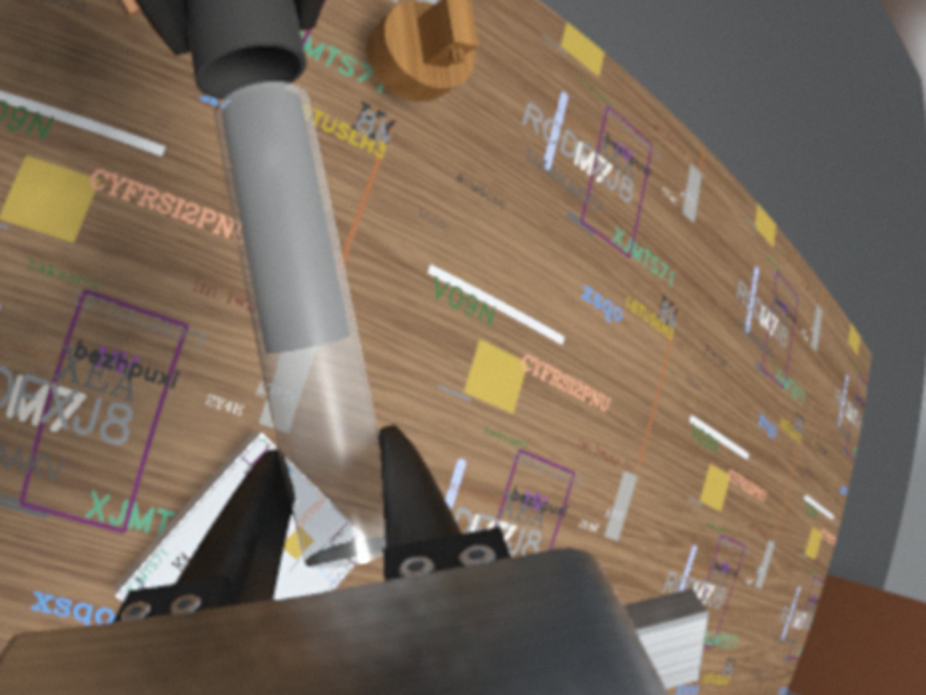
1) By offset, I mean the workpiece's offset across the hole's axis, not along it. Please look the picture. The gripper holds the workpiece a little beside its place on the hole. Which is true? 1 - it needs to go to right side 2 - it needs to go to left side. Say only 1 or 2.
2
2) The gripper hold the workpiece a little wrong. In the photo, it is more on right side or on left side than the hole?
Right side
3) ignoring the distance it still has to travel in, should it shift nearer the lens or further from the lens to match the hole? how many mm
nearer the lens, 7.5 mm
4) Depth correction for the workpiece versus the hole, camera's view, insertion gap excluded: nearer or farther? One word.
nearer
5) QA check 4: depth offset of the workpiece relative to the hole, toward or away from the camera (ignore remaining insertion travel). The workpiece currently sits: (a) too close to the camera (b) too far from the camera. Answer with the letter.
b
